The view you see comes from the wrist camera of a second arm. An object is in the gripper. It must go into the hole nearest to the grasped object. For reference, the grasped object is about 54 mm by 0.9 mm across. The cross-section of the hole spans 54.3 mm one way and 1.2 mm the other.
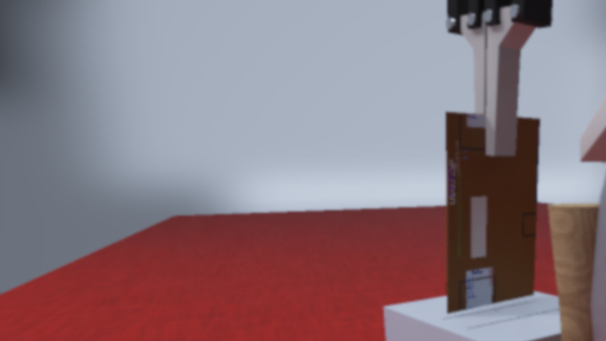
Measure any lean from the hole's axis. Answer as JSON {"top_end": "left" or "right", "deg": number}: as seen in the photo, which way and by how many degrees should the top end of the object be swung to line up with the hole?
{"top_end": "left", "deg": 3}

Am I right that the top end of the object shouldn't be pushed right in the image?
Yes

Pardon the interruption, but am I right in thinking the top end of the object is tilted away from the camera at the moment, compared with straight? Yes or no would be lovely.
No

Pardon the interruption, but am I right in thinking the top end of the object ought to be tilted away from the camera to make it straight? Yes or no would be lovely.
Yes
